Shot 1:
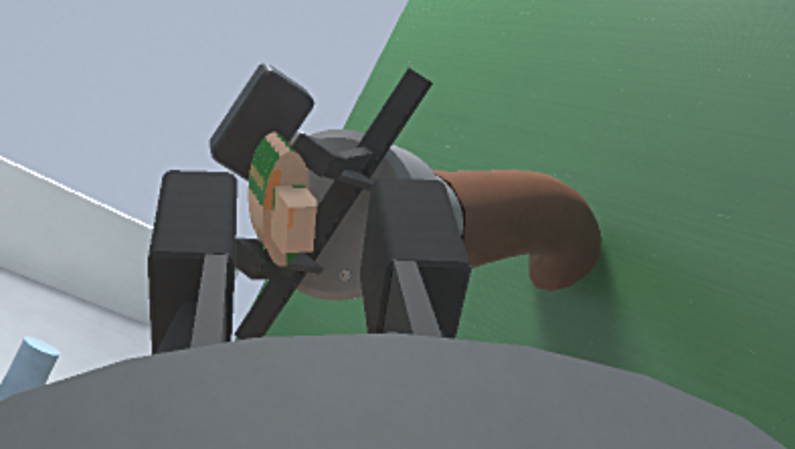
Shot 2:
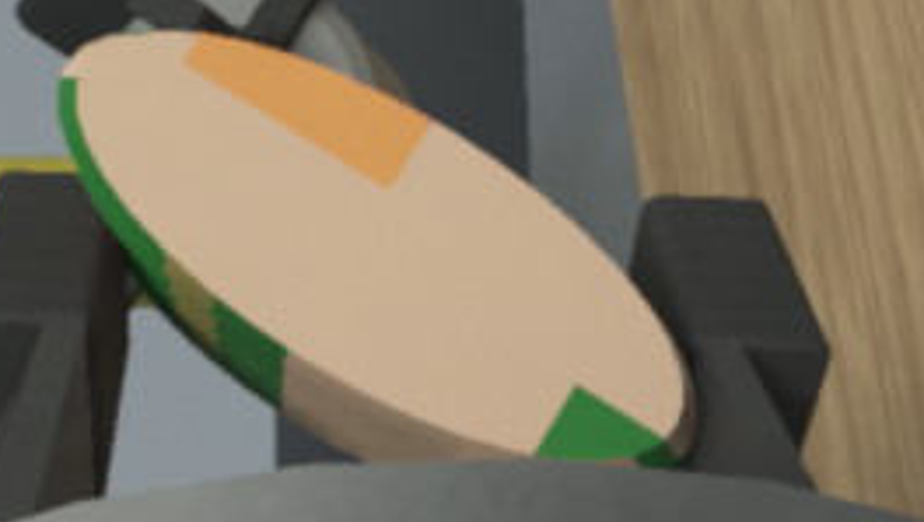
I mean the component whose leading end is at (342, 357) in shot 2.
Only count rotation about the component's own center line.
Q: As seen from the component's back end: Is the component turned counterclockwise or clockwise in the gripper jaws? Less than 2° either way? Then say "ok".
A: Clockwise
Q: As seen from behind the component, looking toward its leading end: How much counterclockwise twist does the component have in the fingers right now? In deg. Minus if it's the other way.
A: -30
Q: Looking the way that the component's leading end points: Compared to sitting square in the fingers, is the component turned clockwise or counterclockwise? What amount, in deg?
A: Clockwise, 30°
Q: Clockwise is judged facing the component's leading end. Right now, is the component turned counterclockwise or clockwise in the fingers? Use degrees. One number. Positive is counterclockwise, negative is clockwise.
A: 30
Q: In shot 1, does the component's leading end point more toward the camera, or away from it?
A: Toward
